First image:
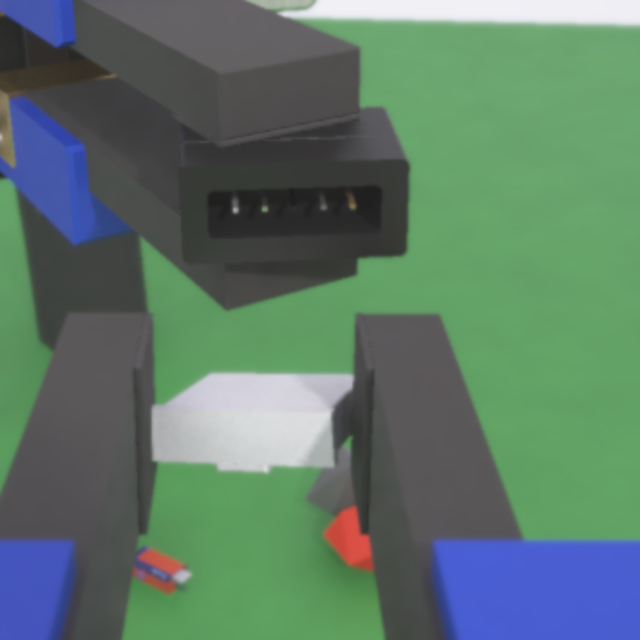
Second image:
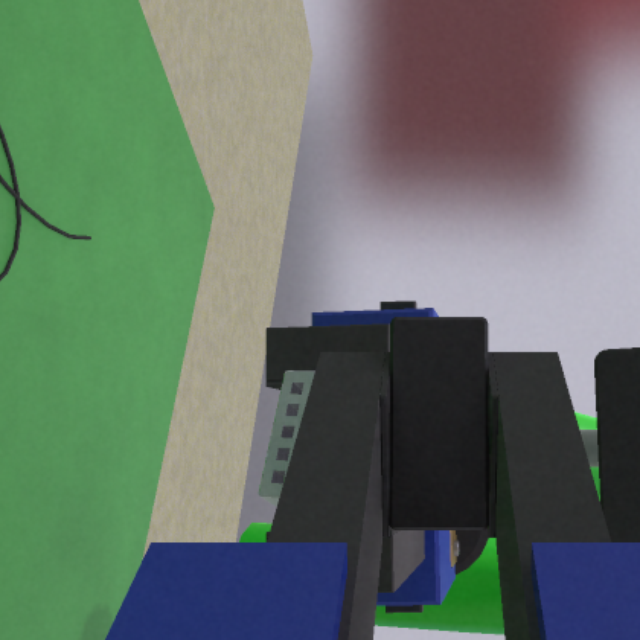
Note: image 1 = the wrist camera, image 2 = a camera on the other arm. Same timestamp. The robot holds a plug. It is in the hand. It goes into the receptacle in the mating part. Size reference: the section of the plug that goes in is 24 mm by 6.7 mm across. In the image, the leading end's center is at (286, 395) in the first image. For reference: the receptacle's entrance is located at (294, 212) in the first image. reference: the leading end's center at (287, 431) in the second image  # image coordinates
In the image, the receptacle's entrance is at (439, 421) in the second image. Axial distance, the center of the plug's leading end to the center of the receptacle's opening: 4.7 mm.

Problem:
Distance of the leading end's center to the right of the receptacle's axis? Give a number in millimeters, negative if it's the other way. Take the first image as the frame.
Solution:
-4.7
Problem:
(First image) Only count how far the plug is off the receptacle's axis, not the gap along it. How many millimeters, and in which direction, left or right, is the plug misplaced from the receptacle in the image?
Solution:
4.7 mm, left
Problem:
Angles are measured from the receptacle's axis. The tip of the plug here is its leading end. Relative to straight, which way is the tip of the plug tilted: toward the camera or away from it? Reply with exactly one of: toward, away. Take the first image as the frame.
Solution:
away
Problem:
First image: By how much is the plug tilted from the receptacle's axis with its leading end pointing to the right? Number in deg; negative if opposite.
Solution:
18
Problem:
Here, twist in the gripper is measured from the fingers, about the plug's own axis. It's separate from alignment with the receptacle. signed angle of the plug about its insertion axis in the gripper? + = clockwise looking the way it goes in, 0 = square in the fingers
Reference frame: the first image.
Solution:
-4°
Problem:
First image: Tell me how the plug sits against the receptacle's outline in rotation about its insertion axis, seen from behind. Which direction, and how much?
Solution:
Counterclockwise, 5 degrees
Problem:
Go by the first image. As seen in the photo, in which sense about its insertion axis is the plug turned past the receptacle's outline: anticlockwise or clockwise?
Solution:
anticlockwise
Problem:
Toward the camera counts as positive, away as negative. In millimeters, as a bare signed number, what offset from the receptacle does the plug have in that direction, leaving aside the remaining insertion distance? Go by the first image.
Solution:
-27.0
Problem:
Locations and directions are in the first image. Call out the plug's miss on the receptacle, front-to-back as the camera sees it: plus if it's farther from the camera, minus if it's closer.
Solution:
+27.0 mm
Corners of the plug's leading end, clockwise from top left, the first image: (208, 372), (364, 374), (366, 419), (211, 416)
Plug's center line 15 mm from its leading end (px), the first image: (253, 424)
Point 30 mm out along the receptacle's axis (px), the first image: (311, 311)
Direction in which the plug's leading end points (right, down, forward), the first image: [0.32, -0.12, 0.94]
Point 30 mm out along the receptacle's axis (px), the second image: (439, 420)
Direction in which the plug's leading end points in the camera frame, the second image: [-0.27, -0.45, -0.85]
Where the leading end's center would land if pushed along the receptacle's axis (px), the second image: (283, 432)
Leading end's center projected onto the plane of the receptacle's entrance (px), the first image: (284, 379)
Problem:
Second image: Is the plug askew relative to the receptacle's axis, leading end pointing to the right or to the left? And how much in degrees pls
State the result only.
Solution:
16° left
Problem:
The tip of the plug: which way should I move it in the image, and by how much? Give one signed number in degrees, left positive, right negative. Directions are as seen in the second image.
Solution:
-16°
